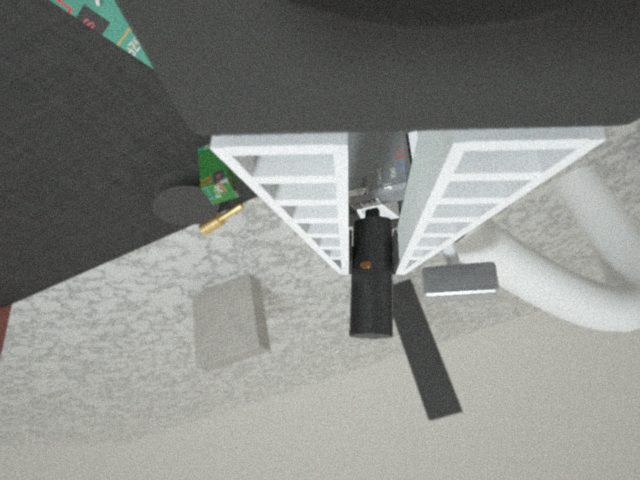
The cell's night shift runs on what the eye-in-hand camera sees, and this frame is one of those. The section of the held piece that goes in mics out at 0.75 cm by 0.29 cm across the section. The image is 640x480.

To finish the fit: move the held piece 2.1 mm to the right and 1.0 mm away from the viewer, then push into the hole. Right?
No. That move goes the wrong way. Swing the held piece's back end 2° to the right, pivoting on its leading end. Turn it 3° clockwise, as seen from its back end. Move the held piece 2.1 mm to the left and 1.0 mm away from the viewer. Then slide it straight in.

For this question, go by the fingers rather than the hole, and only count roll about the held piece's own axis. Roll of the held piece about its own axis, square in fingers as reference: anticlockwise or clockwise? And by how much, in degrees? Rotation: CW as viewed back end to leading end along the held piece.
Can't tell exactly from this view: somewhere between 3° anticlockwise and 37° anticlockwise. A closer look or another angle would help.

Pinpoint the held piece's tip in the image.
(372, 209)

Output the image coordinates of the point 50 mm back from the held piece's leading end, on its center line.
(371, 300)

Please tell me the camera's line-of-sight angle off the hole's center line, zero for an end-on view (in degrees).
60°

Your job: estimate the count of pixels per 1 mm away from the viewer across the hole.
0.9

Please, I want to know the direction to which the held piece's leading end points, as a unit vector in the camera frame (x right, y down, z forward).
[0.07, -0.92, 0.39]

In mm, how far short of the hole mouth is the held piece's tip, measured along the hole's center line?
5.6 mm

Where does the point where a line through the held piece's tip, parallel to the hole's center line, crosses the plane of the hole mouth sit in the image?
(372, 200)

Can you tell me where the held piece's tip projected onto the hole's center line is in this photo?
(368, 210)
